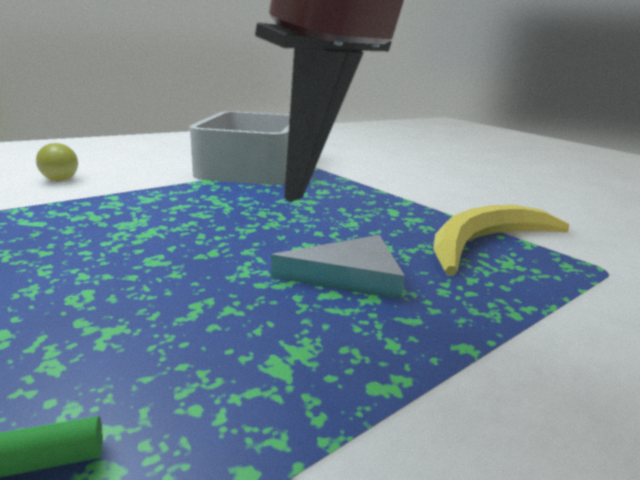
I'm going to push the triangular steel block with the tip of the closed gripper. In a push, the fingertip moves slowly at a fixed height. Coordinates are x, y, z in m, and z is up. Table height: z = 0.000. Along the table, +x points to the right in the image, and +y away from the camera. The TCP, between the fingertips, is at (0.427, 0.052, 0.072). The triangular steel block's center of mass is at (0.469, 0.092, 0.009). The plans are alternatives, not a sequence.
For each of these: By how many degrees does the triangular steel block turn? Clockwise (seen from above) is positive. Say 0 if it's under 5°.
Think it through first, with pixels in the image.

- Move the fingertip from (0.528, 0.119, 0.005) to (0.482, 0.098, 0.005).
Center of mass: (350, 265)
Path: (421, 259) to (366, 268)
The line of the push goes through the center of mass.
That leaves almost no lever to turn it.
Answer: 0

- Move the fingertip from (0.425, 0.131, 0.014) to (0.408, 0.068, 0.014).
Center of mass: (350, 265)
Path: (294, 236) to (264, 269)
Looking along the push, its line passes 0.053 m right of the center of mass.
Pushing on the right turns it counterclockwise.
Answer: -13

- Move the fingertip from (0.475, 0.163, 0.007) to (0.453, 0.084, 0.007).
Center of mass: (350, 265)
Path: (352, 232) to (329, 272)
Looking along the push, its line passes 0.013 m right of the center of mass.
Pushing on the right turns it counterclockwise.
Answer: -25

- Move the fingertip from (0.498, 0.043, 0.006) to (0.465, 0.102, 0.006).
Center of mass: (350, 265)
Path: (399, 305) to (343, 263)
Looking along the push, its line passes 0.001 m right of the center of mass.
The fingertip meets that side 44° from head-on, so it slides along it, and the force ends up right of the center of mass.
That turns it counterclockwise.
Answer: -32

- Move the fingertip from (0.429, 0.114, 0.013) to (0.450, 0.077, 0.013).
Center of mass: (350, 265)
Path: (298, 247) to (325, 269)
Looking along the push, its line passes 0.024 m right of the center of mass.
Pushing on the right turns it counterclockwise.
Answer: -37
